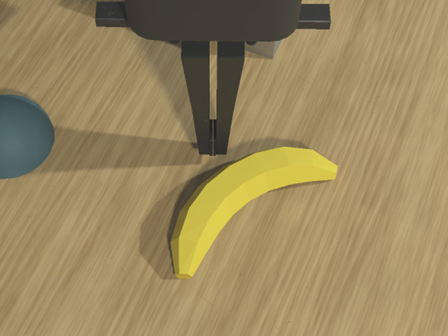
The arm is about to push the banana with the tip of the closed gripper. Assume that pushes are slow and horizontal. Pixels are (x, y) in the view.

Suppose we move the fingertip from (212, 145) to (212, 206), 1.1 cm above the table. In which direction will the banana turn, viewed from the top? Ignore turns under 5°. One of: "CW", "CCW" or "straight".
CCW
